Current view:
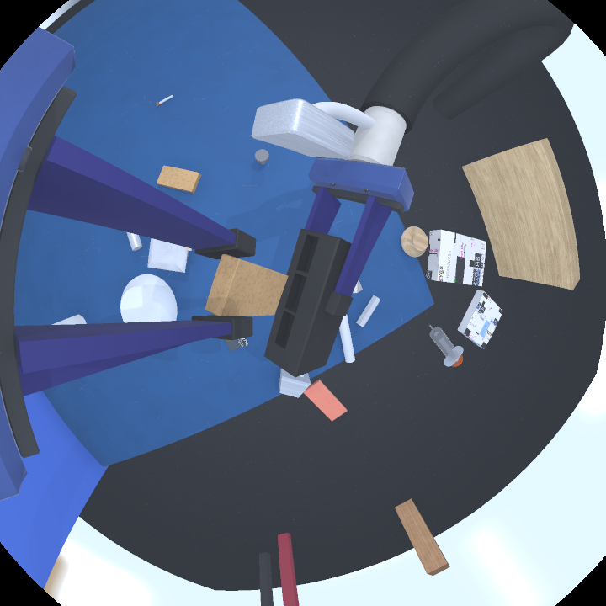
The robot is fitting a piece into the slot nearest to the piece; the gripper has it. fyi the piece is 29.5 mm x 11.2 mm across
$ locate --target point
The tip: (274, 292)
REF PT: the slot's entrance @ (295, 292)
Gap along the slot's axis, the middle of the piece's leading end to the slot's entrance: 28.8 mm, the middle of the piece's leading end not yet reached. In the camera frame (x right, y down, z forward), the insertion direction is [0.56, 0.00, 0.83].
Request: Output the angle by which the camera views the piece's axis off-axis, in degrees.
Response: 25
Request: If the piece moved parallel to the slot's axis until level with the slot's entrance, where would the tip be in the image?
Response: (298, 294)
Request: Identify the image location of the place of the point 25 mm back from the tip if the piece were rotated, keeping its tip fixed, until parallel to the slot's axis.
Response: (248, 291)
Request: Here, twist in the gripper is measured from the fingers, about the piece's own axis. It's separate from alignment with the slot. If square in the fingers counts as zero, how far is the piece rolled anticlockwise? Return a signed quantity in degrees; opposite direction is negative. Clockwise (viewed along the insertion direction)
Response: -20
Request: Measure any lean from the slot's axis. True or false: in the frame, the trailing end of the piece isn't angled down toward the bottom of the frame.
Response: True
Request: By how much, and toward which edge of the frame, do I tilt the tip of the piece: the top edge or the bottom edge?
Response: 2° toward the top edge
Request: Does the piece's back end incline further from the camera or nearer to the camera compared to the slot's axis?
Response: Nearer
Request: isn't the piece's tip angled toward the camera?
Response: no
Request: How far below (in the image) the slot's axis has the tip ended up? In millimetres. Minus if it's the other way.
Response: 1
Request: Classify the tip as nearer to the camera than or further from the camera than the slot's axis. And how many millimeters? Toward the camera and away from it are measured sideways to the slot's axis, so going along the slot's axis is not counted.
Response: 3 mm nearer
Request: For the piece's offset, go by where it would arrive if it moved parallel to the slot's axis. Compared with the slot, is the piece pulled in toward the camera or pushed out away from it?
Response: Pulled in
